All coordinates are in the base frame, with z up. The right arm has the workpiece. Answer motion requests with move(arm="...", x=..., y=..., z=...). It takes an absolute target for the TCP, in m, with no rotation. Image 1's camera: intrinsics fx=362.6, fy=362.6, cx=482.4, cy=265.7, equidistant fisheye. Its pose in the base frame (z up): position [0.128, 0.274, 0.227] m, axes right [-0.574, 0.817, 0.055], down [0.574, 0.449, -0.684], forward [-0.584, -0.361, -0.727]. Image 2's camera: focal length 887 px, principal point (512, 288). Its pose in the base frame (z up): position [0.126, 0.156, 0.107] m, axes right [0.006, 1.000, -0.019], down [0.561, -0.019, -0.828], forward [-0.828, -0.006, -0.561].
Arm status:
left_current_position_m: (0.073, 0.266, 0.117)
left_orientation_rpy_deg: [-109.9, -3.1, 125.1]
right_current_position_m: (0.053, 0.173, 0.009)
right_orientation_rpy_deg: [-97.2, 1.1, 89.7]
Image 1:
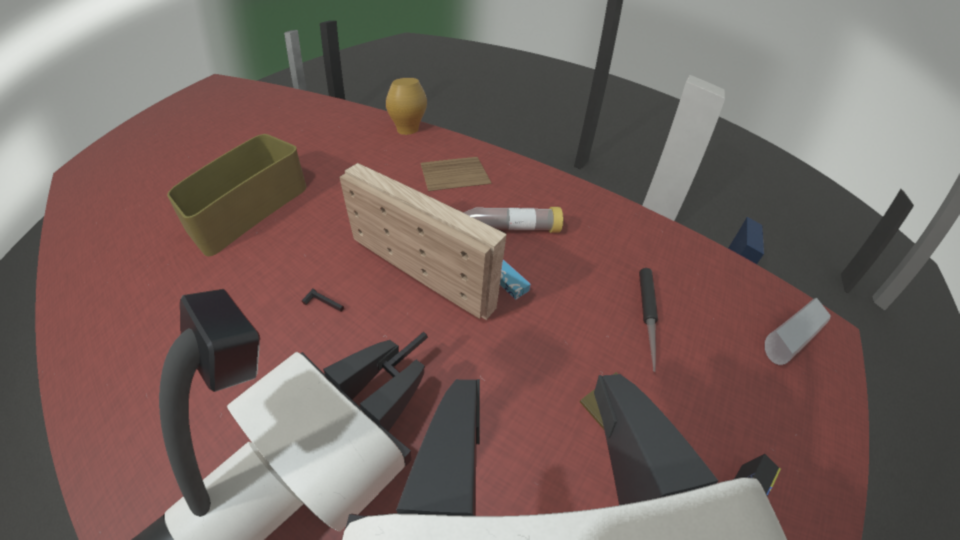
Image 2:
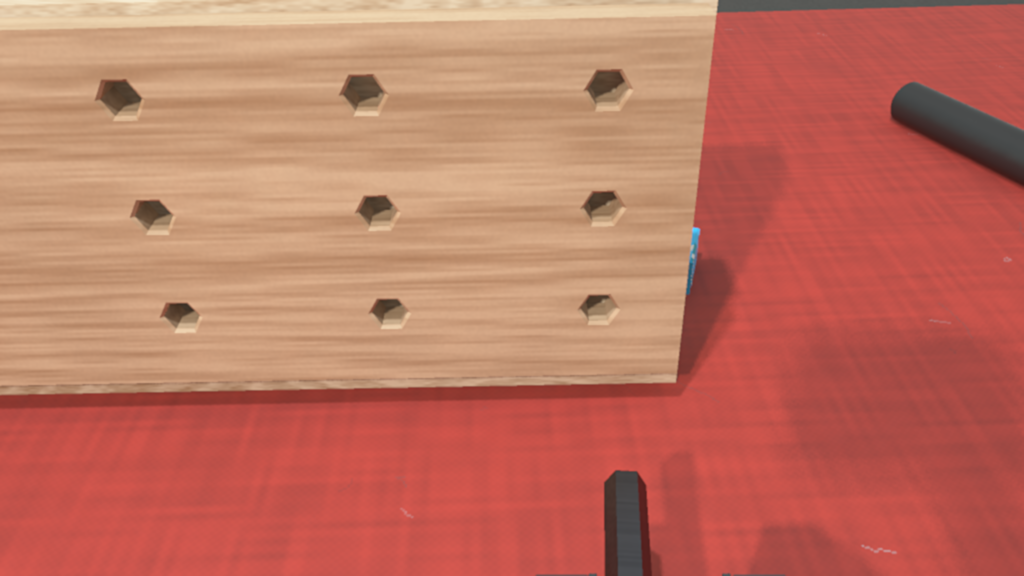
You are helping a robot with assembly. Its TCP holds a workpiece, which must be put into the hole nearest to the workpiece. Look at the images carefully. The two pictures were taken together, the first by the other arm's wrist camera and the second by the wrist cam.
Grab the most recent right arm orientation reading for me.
[-97.2, 1.1, 89.7]
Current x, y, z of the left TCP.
(0.073, 0.266, 0.117)
